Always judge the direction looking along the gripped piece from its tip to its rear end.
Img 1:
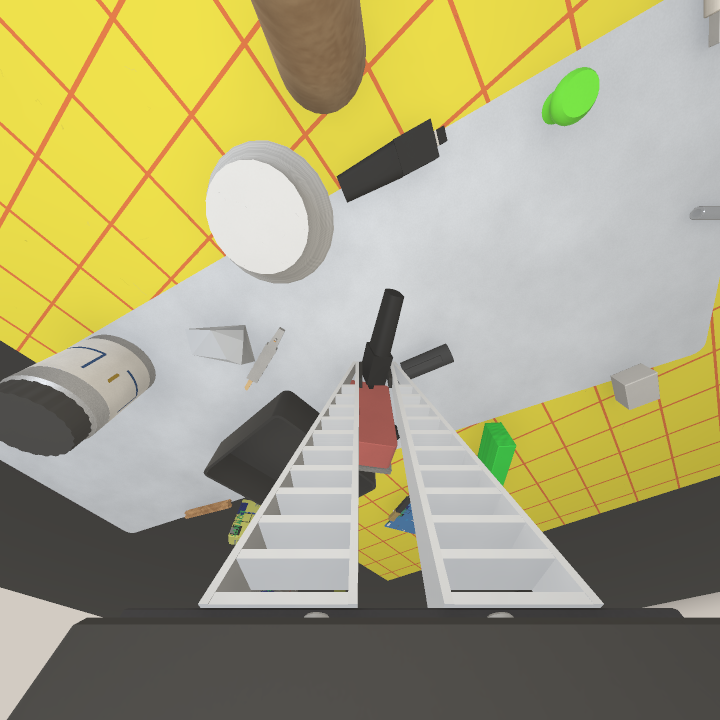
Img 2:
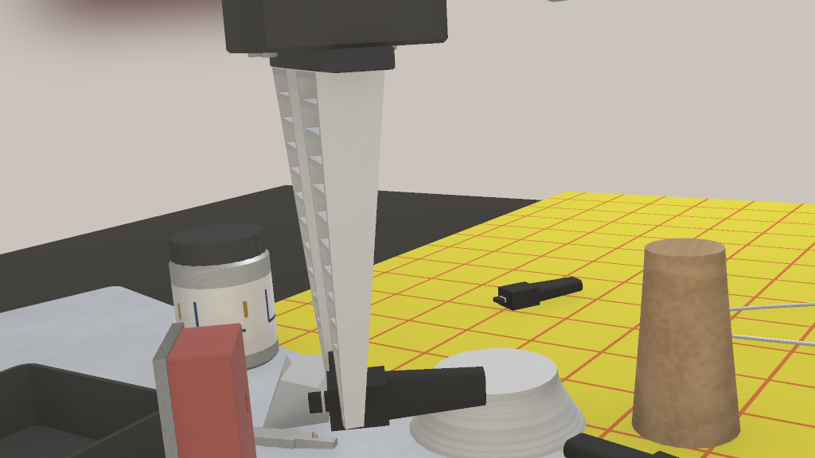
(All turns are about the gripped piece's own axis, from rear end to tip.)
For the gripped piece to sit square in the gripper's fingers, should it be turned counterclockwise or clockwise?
Counterclockwise
